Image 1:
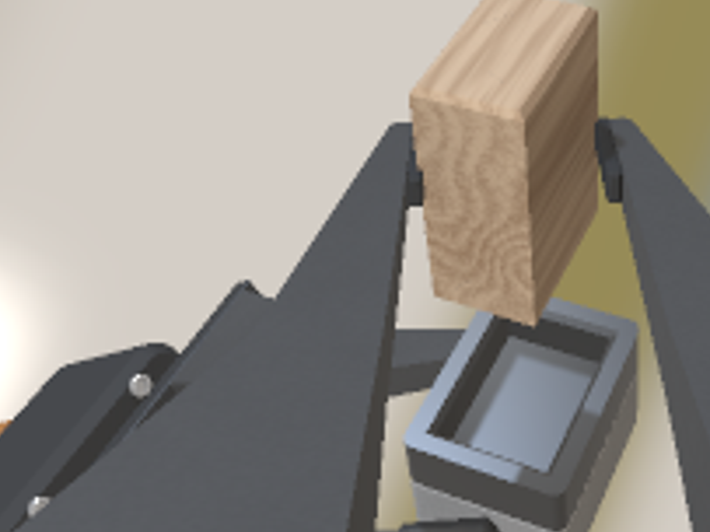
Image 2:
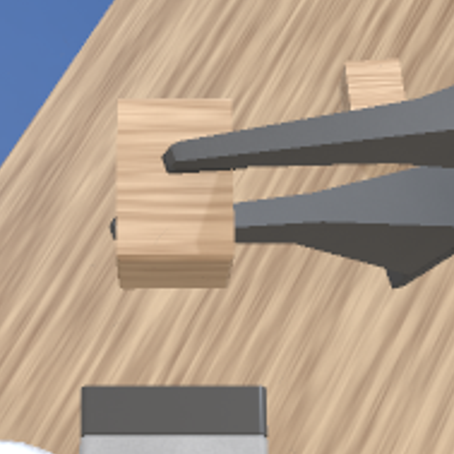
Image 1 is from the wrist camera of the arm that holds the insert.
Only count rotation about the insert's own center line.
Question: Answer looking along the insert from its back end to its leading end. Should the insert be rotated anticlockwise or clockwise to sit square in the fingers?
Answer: anticlockwise

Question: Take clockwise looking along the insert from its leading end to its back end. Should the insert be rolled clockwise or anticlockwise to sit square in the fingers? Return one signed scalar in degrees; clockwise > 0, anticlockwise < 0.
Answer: 25

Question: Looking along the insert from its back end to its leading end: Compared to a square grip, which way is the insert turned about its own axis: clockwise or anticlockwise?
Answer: clockwise

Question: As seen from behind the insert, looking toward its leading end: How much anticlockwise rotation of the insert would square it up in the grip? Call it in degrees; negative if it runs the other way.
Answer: 25
